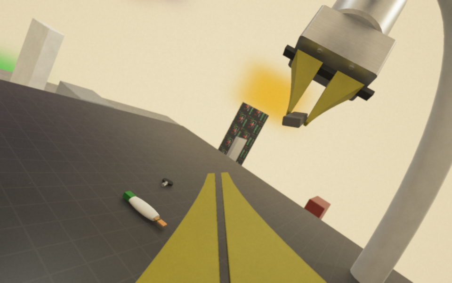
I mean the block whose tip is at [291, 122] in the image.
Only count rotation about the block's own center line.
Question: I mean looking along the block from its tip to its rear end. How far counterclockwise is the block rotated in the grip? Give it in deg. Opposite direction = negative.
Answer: 23
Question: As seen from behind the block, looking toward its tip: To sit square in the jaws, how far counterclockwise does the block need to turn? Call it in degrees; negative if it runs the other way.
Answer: 23
